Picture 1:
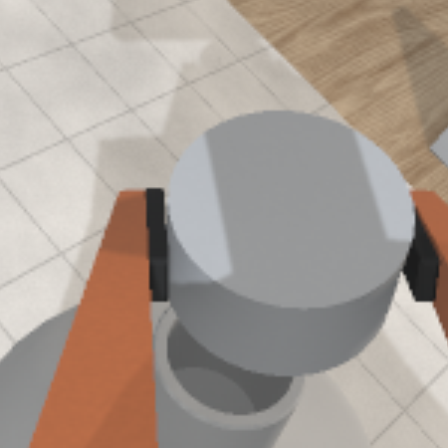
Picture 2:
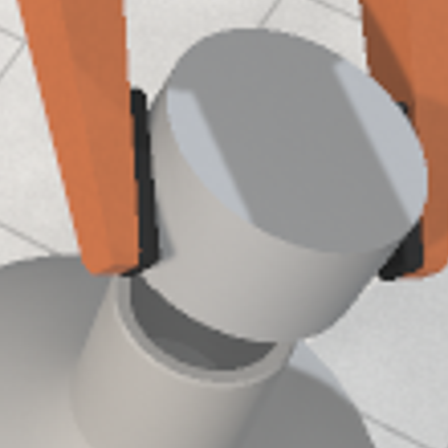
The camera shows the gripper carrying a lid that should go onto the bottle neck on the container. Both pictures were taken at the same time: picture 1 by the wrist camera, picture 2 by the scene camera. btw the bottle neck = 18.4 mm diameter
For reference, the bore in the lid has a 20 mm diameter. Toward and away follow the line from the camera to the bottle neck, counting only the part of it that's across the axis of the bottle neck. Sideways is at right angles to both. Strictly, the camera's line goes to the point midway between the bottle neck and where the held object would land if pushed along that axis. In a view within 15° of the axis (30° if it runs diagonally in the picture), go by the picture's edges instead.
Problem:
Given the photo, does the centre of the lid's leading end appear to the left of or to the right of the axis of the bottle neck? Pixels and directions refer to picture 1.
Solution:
Right
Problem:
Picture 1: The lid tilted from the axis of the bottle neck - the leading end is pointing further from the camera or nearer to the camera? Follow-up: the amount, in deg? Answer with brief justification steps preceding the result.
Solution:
Leading end at (276, 275)
10 mm back along its center line: (287, 220)
If it were straight, that would be at (302, 220)
The difference has a component of 5.6 px nearer to the camera
At about 7.53 px/mm, that's 5.6 / 7.53 = 0.7 mm
Its tail end leans asin(0.7 / 10) = 4° that way, so its leading end points further from the camera
Answer: Further, 4°
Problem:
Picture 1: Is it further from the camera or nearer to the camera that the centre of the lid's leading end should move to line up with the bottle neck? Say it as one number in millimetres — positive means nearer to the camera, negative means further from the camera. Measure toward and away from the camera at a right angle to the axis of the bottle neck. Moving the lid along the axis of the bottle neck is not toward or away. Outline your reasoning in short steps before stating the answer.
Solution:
Picture 1: leading end at (276, 275), bottle neck at (231, 354)
Picture 2: leading end at (234, 231), bottle neck at (207, 303)
Let g be the gap along the axis, d the offset away from picture 1's camera, and s the offset to the right in picture 1
s ≈ 1.0 mm
In picture 1 it looks 9.7 mm out along the axis: 0.55 g + 0.84 d - 0.01 s = 9.7
In picture 2 it looks 6.8 mm out along the axis: 0.63 g - 0.76 d - 0.15 s = 6.8
Solving: g = 14.0 mm, d = 2.4 mm
Answer: 2.4
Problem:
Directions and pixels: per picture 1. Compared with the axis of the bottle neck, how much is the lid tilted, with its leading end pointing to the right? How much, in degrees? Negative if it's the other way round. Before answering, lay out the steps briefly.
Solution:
Leading end at (276, 275)
10 mm back along its center line: (287, 220)
If it were straight, that would be at (302, 220)
The difference has a component of 13.9 px to the left
At about 10.05 px/mm, that's 13.9 / 10.05 = 1.4 mm
Its tail end leans asin(1.4 / 10) = 8° that way, so its leading end points to the right
Answer: 8
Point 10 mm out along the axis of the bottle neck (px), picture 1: (252, 307)
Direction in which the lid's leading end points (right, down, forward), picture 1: [0.00, 0.68, 0.74]
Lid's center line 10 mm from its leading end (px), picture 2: (283, 160)
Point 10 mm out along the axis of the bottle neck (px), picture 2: (237, 240)
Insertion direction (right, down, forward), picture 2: [-0.20, 0.51, 0.84]
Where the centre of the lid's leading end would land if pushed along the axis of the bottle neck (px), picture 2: (193, 321)
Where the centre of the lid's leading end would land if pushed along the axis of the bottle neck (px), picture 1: (246, 341)
